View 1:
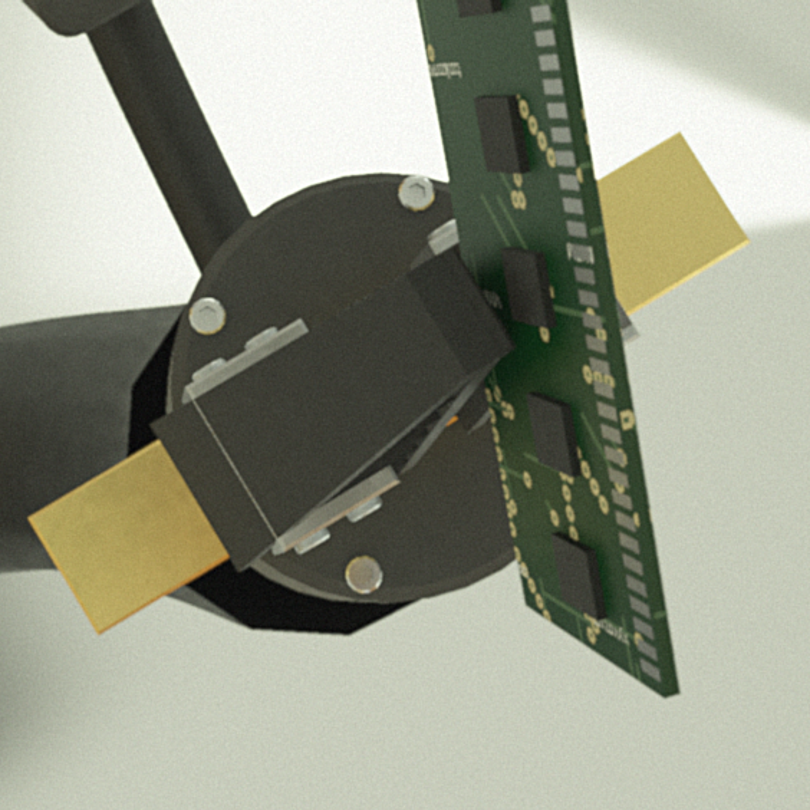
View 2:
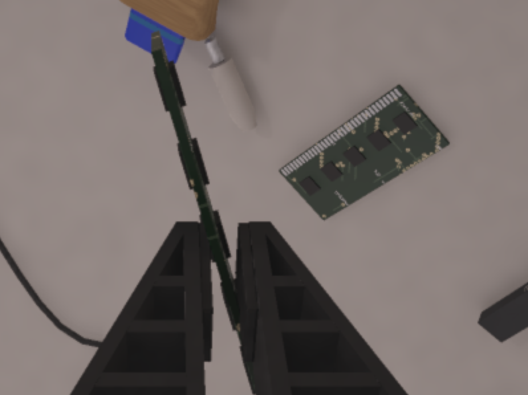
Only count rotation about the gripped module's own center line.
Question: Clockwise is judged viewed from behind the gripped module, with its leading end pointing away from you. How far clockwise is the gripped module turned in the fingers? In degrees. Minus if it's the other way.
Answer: -17

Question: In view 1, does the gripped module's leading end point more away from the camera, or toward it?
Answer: Toward

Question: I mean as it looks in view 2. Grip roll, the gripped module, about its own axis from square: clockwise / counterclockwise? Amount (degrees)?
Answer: Counterclockwise, 17 degrees
